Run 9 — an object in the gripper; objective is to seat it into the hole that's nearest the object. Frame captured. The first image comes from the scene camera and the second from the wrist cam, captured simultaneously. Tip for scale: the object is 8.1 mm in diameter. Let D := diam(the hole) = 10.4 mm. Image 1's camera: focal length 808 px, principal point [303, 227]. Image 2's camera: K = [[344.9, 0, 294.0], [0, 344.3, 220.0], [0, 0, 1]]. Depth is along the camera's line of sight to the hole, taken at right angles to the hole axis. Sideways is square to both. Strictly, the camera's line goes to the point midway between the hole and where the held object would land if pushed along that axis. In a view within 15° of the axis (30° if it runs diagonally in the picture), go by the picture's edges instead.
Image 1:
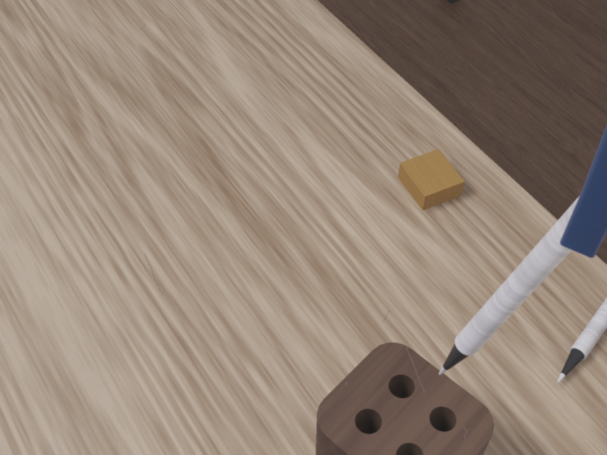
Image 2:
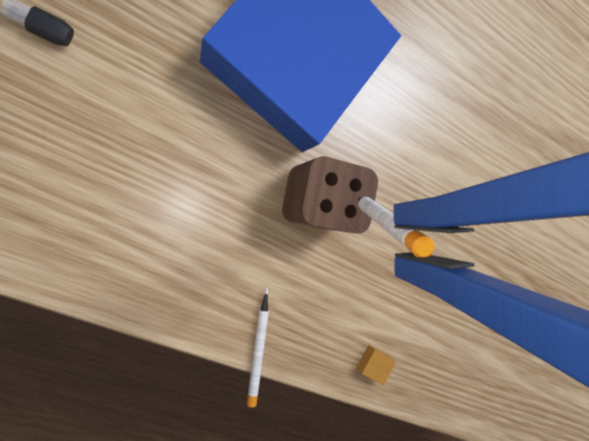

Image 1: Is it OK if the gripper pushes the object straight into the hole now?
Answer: No. Tilt the object's rear end 16° left and 9° to the near side, pivoting on its leading end. Move the object 6 mm right and 4 mm to the far side. Then push it straight in.

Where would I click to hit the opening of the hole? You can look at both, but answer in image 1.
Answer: [442, 419]

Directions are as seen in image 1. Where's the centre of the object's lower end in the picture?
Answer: [439, 373]

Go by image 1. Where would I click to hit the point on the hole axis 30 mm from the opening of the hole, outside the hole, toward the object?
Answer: [454, 382]

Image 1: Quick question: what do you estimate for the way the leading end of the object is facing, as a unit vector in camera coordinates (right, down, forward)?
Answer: [-0.32, 0.62, 0.72]

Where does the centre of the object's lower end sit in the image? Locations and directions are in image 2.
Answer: [357, 197]

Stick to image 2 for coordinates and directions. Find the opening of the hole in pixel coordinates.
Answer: [326, 205]

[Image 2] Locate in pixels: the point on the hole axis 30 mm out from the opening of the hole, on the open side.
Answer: [344, 205]

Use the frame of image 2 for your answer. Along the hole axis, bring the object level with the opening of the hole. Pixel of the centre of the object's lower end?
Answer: [332, 199]

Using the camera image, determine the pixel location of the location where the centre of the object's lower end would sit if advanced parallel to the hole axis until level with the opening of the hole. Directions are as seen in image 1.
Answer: [426, 422]

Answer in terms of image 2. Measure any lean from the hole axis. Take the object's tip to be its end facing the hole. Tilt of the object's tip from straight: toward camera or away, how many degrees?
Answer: Away, 15°

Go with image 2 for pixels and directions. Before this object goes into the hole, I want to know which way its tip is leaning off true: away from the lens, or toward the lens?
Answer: Away from the lens
